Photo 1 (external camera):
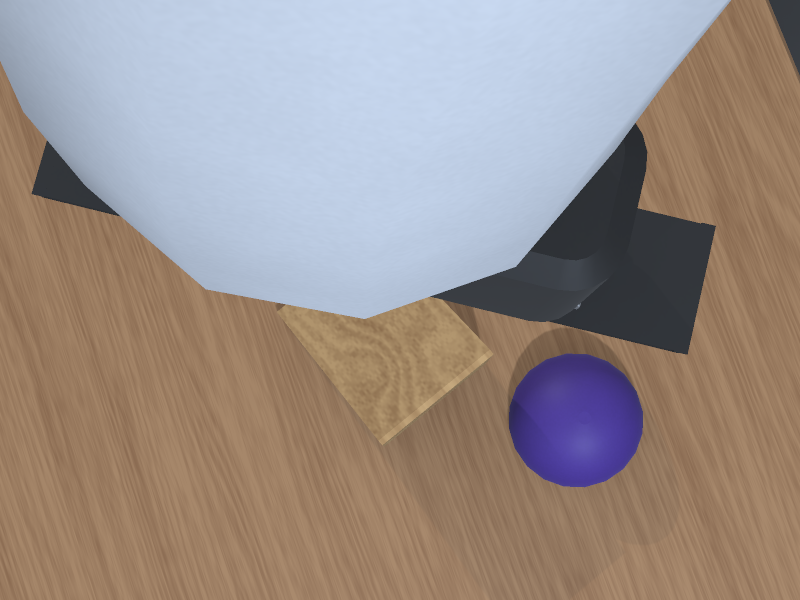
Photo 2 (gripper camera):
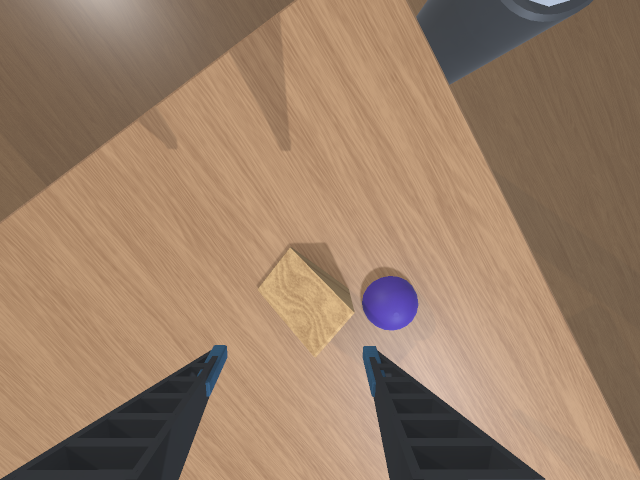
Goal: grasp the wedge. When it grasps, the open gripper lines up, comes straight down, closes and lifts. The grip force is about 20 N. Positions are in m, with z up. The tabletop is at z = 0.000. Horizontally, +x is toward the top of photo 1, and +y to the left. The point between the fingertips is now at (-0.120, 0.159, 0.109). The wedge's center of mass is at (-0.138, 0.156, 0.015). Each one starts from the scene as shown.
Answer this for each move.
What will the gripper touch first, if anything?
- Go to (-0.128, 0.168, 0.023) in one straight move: The wedge
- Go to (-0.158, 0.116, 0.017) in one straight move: The wedge
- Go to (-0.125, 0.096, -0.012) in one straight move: The wedge
